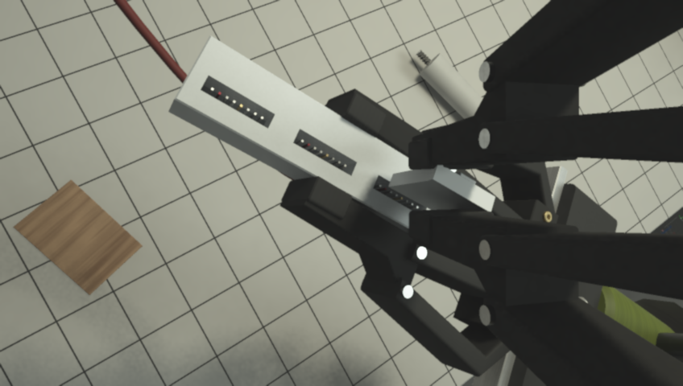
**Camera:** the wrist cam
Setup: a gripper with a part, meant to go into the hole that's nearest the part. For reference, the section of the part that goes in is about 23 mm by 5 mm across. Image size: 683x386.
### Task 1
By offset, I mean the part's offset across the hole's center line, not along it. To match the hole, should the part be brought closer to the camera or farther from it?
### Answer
Closer

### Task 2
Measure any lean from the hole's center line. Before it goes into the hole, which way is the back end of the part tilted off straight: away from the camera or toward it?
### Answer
The back end is tilted 2° away from the camera.

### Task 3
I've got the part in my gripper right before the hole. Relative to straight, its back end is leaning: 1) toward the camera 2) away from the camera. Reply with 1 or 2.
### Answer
2

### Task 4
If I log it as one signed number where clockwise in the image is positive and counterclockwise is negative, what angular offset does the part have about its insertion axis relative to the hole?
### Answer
-2°

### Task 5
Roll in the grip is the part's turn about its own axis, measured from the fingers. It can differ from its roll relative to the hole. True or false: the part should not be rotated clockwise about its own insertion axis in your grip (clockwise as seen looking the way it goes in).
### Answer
True

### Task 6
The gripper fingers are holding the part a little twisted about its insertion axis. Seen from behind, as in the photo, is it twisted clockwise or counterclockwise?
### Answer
Clockwise
